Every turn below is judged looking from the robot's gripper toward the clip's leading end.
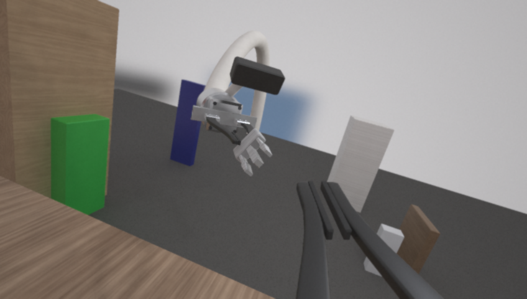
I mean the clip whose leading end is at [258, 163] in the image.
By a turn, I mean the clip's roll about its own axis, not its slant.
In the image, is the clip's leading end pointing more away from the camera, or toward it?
Toward
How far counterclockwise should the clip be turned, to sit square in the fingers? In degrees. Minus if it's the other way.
-32
